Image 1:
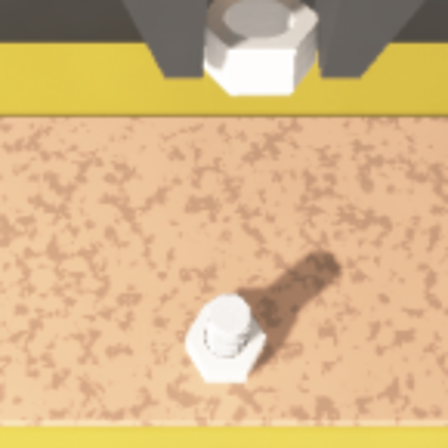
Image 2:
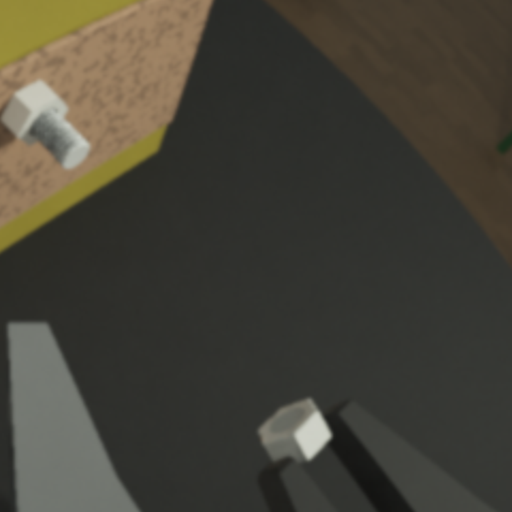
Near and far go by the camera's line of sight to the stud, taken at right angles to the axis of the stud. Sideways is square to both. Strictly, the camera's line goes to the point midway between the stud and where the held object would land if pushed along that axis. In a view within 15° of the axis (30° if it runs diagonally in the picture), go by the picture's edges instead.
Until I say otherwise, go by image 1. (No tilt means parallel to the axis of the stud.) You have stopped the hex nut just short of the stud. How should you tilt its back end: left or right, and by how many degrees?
Right, 3°
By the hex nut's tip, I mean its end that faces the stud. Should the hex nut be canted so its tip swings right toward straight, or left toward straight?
Left
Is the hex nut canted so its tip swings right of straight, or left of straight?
Right
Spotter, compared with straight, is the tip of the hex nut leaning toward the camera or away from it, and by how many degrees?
Toward the camera, 19°
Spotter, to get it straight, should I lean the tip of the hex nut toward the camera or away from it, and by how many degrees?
Away from the camera, 19°
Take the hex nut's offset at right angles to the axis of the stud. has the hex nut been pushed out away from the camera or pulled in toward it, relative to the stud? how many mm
pushed out away from the camera, 5.6 mm
